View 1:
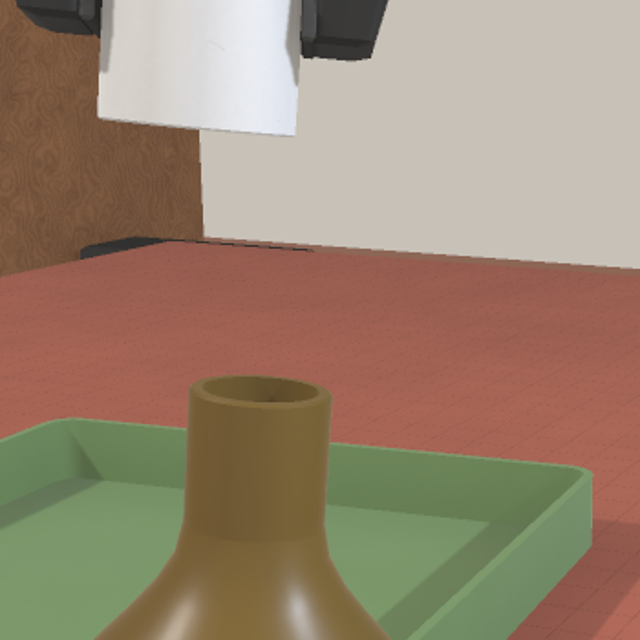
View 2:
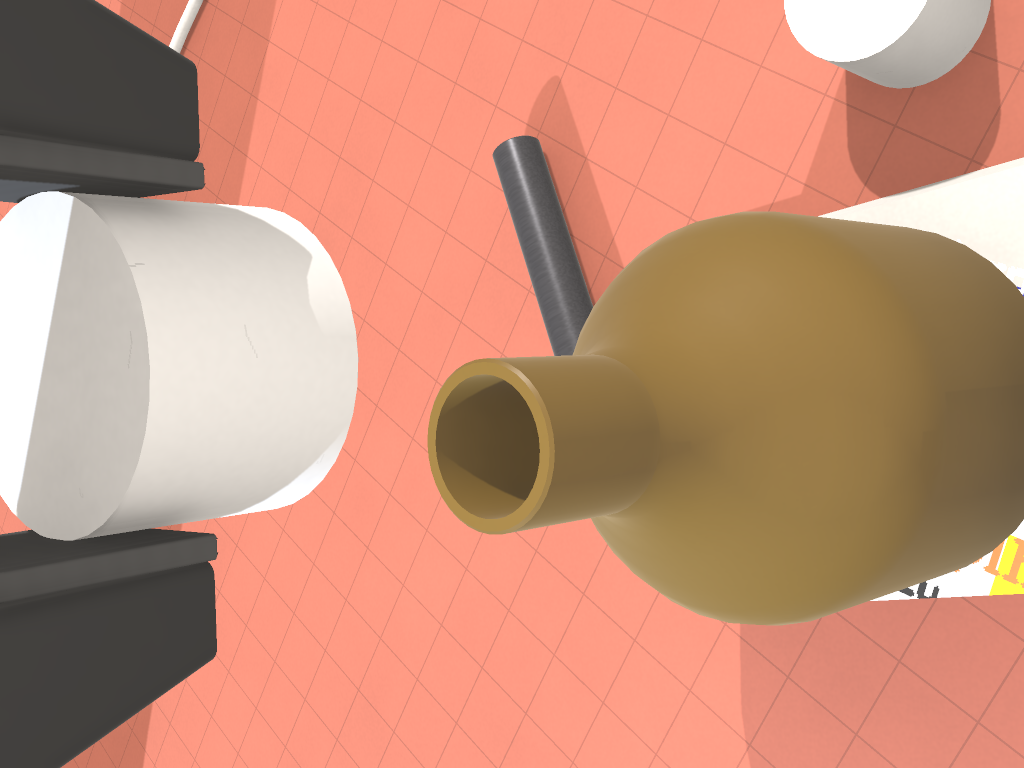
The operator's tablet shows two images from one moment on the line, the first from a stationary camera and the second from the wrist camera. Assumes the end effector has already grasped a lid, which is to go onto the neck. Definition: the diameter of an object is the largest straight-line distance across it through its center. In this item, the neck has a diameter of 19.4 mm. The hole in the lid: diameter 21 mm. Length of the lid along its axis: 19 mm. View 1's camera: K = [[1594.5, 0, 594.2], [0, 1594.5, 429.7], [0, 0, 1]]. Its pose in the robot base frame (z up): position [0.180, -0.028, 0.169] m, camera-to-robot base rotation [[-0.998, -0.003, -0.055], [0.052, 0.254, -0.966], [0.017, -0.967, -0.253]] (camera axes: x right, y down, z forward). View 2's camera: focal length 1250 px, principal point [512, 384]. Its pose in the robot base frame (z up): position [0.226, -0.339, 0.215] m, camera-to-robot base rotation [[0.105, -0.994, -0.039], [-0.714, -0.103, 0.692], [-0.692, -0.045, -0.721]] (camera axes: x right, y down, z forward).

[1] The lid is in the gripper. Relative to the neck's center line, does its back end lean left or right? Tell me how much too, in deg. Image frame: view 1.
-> Right, 1°
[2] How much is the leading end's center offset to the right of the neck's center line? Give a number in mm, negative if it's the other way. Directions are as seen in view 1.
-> -10.0
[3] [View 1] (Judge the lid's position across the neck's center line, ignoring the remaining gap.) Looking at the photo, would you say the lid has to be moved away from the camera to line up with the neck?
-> No
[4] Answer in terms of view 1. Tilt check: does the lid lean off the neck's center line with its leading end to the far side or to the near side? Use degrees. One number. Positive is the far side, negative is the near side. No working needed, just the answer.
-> -3
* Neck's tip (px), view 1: [261, 389]
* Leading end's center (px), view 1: [197, 127]
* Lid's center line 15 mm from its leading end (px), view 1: [203, 13]
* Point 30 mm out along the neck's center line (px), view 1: [272, 168]
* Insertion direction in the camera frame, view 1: [-0.10, 0.97, 0.23]
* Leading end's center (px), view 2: [257, 358]
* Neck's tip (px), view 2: [485, 446]
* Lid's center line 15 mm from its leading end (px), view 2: [101, 365]
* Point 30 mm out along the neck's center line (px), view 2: [258, 471]
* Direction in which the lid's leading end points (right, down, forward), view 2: [0.65, -0.05, 0.76]
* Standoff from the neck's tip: 34.1 mm
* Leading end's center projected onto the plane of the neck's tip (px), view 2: [525, 351]
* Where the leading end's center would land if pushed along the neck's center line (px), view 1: [187, 375]
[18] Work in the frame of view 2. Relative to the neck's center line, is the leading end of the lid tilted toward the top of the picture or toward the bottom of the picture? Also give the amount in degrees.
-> Up, 1°
